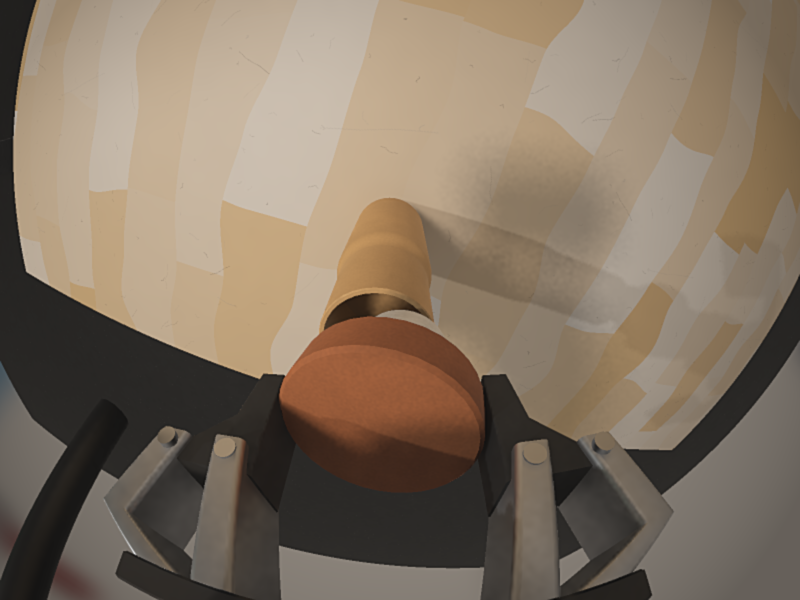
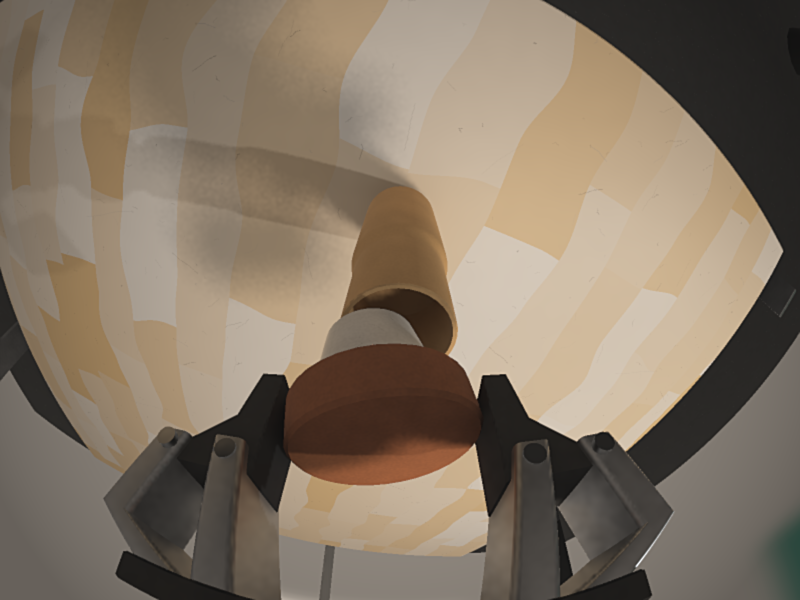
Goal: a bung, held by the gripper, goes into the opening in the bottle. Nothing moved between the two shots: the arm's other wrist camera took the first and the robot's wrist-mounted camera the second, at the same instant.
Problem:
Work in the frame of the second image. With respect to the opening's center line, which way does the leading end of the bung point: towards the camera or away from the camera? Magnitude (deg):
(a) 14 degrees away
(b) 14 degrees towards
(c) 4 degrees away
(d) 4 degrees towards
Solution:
d

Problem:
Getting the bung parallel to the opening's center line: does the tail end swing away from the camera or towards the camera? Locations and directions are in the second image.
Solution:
Towards

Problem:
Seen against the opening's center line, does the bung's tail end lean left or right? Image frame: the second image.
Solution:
Right

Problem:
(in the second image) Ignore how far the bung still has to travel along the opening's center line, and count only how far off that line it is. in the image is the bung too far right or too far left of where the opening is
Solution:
too far left

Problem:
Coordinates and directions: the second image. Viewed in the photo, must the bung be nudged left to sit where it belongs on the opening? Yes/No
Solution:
No

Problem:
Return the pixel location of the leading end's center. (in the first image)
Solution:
x=403, y=349

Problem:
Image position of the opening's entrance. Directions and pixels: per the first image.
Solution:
x=376, y=340

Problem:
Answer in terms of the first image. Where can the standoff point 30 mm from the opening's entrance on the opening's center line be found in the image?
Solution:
x=368, y=415

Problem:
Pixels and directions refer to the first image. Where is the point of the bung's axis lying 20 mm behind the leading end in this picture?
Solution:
x=389, y=392

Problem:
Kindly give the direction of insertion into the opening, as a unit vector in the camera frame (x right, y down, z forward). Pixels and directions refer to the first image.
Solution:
[0.01, -0.50, 0.87]

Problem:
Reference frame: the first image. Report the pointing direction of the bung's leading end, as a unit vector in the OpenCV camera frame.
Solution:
[0.18, -0.41, 0.90]

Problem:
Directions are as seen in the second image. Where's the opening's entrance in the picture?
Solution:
x=398, y=335

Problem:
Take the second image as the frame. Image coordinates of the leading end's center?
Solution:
x=370, y=343

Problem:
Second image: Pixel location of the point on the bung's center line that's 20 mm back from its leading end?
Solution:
x=378, y=397

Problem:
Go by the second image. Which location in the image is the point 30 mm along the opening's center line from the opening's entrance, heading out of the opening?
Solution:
x=396, y=414

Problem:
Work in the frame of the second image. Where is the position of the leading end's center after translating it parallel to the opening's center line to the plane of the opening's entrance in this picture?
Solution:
x=371, y=334

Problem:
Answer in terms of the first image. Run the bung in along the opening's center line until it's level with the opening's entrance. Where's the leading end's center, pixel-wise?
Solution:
x=403, y=341

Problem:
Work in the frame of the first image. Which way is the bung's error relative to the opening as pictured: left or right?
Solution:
Right

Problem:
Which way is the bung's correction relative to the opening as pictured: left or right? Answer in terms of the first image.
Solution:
Left
